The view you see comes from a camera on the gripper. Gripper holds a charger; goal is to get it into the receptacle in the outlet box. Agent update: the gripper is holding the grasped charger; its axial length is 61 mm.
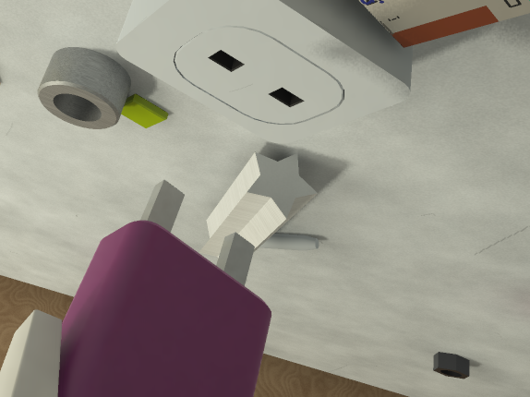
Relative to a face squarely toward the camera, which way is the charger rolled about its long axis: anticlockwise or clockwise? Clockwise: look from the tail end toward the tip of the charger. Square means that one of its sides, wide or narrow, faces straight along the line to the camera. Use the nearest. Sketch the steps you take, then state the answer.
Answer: Across its tip, its midline runs from [160, 180] to [250, 247]
Square to the camera, that would run from [150, 193] to [262, 236]
So it's rolled about 27° clockwise
So: clockwise
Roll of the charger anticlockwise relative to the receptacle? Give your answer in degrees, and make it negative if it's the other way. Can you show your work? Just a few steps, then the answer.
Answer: Across its tip, its midline runs from [160, 180] to [250, 247]
Matched to the receptacle, that would run from [161, 180] to [249, 247]
So it's rolled about 1° anticlockwise
So: 1
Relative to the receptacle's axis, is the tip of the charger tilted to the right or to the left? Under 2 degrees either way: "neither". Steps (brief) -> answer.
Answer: Tip at [205, 214]
30 mm back along its center line: [166, 329]
If it were straight, that would be at [175, 343]
The difference has a component of 11.0 px to the left
At about 4.77 px/mm, that's 11.0 / 4.77 = 2.3 mm
Its tail end leans asin(2.3 / 30) = 4° that way, so its tip points to the right
So: right
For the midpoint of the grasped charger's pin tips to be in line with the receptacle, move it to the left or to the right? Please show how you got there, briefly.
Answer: Tip at [205, 214], receptacle at [256, 79]
Gap along the axis ≈ 44.8 mm
Pushed straight in, it lands at [241, 64]
Its miss has a component of 18.1 px to the left
Scale that way ≈ 3.62 px/mm
Offset = 18.1 / 3.62 = 5.0 mm
So: right
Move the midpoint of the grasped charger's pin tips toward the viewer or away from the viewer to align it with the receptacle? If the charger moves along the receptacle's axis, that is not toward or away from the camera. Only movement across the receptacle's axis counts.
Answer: away
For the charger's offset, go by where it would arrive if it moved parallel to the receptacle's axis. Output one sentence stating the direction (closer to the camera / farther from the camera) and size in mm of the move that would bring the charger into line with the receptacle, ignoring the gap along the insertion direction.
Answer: Move it 5.7 mm farther from the camera.
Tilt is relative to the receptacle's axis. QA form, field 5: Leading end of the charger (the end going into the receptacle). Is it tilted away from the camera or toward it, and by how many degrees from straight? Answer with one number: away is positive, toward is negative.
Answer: 13°
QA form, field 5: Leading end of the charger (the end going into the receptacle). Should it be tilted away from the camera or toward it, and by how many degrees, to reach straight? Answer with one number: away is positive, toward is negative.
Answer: -13°
